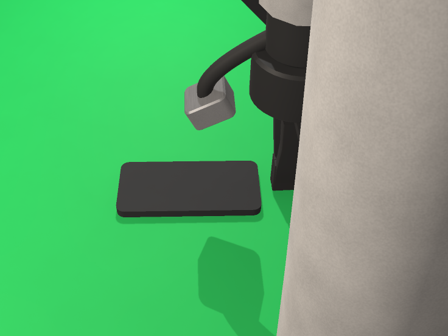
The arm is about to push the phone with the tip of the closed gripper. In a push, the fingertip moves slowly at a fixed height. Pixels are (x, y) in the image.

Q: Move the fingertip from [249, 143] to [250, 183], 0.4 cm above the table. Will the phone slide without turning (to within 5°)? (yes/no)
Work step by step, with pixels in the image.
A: In the image, it goes mostly down.
The center of mass is at [189, 187].
The push's line passes right of the center of mass.
Pushing down, right of the center of mass, turns it clockwise.
Answer: no
